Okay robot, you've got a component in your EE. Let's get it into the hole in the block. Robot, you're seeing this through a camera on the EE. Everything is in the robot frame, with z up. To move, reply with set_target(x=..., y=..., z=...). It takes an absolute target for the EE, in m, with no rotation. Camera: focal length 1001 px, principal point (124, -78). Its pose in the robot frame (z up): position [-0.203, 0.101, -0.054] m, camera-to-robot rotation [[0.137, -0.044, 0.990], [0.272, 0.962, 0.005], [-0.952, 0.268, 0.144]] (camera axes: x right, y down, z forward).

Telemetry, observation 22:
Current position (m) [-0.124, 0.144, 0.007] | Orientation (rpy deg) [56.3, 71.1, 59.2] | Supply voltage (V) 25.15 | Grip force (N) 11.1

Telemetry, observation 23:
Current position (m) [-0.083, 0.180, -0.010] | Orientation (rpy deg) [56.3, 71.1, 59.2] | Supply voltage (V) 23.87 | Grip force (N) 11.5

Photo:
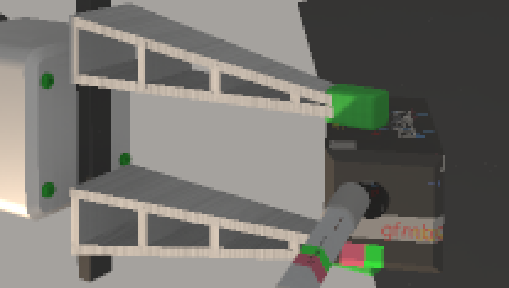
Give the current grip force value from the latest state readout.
11.5 N

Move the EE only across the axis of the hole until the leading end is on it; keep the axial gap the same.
set_target(x=-0.083, y=0.185, z=-0.013)
